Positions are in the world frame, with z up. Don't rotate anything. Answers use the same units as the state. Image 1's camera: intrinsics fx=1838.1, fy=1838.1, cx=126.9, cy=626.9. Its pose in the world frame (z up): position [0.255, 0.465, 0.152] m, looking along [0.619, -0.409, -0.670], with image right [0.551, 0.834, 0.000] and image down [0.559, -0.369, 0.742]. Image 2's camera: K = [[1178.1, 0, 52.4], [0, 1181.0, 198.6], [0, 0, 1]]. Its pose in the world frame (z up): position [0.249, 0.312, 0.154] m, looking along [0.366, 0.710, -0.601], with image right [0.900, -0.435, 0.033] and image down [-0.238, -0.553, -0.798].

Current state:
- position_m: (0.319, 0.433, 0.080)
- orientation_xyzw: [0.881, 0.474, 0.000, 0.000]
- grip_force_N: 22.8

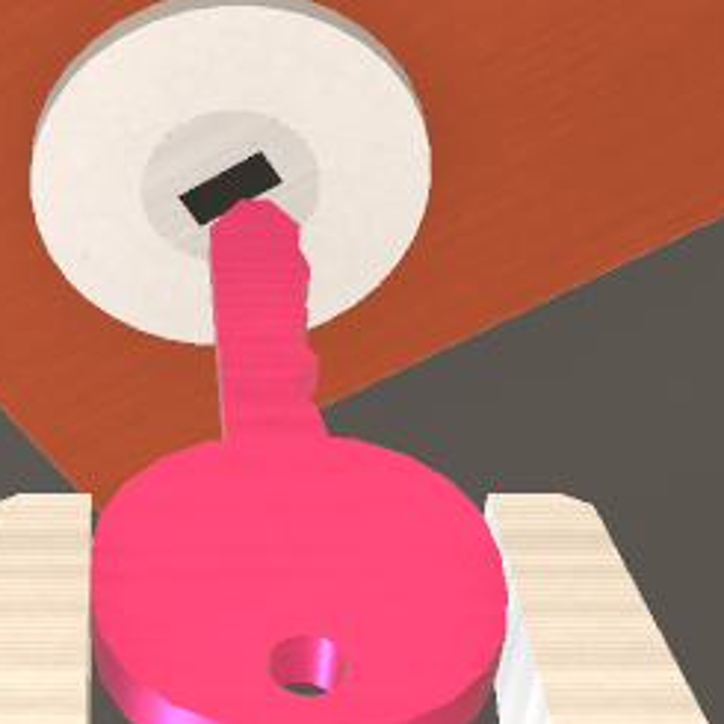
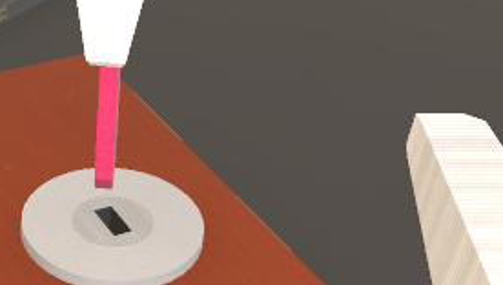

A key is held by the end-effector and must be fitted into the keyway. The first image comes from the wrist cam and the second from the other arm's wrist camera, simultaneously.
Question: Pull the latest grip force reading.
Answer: 22.8 N
